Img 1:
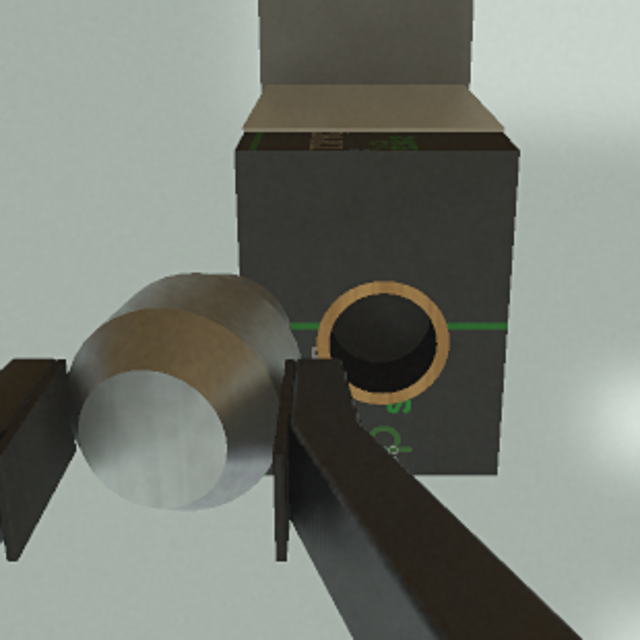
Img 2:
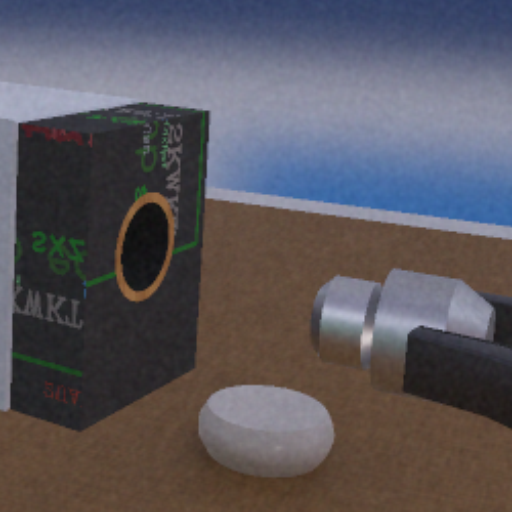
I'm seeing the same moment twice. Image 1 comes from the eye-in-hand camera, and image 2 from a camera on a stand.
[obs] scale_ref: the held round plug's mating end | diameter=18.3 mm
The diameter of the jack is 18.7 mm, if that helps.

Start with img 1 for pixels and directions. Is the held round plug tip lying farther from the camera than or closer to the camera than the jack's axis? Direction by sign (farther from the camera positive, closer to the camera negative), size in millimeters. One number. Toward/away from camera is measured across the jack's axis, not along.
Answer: -12.4
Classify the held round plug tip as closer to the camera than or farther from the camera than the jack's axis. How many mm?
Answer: Closer, 12.4 mm
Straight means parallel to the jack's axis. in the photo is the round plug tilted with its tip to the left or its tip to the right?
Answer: right
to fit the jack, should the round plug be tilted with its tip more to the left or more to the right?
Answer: left
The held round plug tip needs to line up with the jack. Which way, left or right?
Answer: Right
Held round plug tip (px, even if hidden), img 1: [232, 330]
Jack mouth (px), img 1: [383, 344]
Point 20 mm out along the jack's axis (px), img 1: [388, 393]
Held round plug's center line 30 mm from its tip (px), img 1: [164, 424]
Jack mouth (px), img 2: [145, 246]
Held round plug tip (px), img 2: [318, 316]
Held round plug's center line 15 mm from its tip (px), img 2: [390, 330]
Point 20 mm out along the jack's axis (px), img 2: [231, 264]
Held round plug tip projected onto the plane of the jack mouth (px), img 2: [195, 288]
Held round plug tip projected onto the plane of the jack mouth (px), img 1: [250, 266]
